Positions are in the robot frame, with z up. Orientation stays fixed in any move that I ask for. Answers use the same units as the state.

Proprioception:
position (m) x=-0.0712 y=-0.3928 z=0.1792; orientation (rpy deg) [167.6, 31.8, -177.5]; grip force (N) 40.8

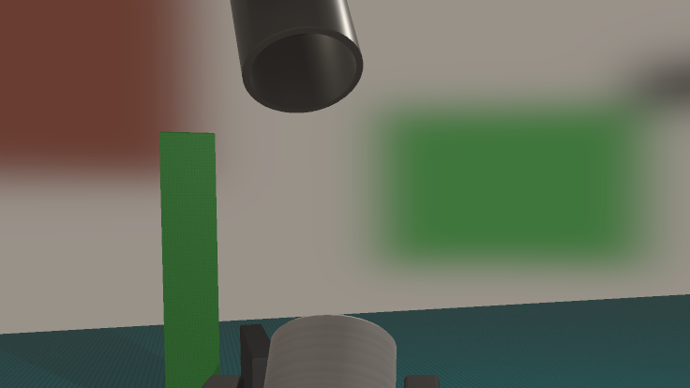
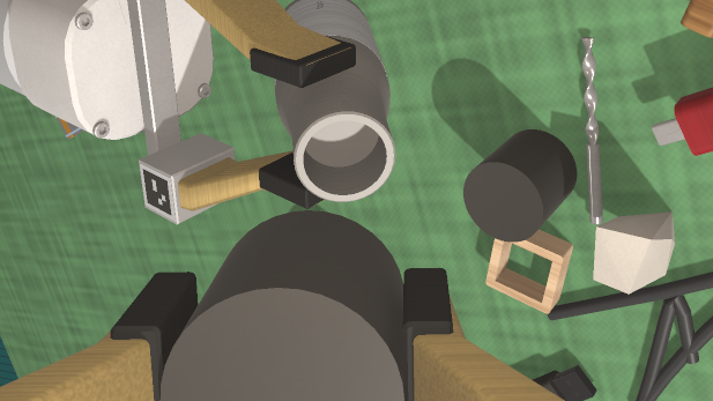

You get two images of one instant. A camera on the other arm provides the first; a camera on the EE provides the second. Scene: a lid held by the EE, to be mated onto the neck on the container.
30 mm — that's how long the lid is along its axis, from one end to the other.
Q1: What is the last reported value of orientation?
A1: [167.6, 31.8, -177.5]
